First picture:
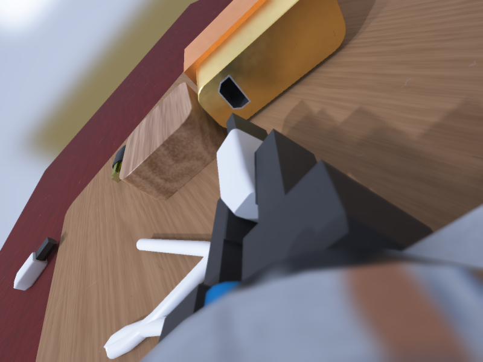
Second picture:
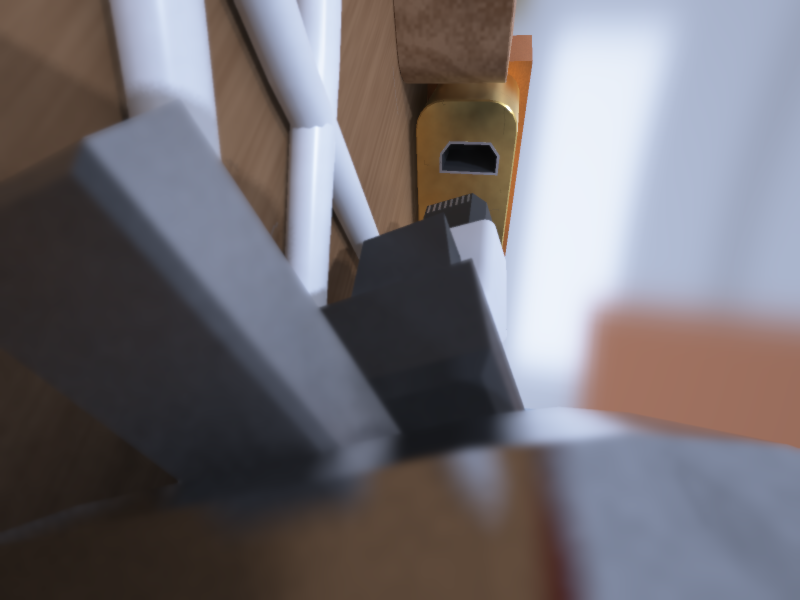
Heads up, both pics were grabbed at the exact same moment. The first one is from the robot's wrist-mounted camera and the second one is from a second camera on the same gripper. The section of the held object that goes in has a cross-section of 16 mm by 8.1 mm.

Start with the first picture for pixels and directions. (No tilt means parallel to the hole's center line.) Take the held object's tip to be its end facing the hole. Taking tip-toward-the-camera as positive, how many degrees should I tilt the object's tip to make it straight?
2 degrees
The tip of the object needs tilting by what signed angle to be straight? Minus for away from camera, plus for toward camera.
+2°
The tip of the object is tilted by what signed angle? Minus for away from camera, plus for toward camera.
-2°
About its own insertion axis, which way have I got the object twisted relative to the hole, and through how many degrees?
Counterclockwise, through 20 degrees.
